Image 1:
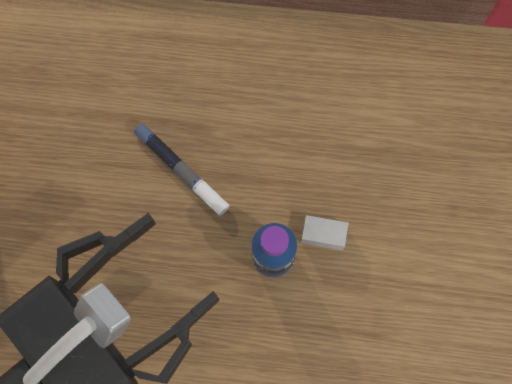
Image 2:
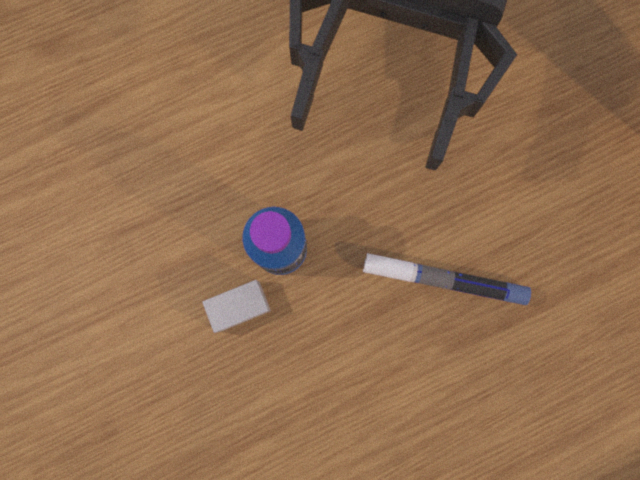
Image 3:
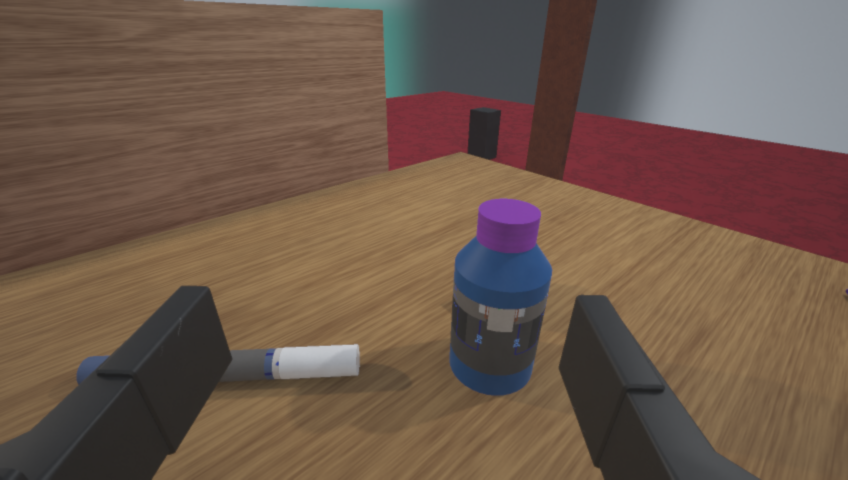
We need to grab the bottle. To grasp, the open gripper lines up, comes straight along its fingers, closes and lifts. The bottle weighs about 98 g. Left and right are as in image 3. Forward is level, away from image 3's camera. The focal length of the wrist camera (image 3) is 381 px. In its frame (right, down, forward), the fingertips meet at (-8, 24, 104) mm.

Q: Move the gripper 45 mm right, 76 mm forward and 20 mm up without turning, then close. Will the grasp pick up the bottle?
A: No.
